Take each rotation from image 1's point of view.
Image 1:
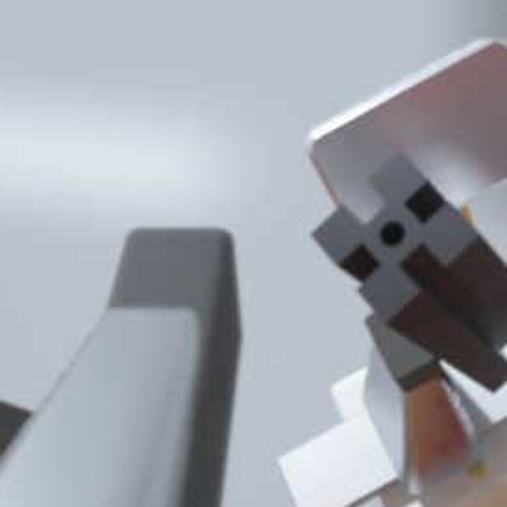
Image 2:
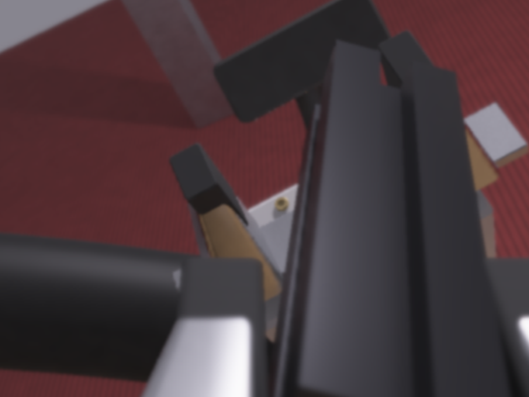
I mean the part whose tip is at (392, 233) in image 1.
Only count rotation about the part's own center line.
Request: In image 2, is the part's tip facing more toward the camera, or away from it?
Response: Away
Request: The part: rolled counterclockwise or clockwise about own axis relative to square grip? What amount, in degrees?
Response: 12° counterclockwise
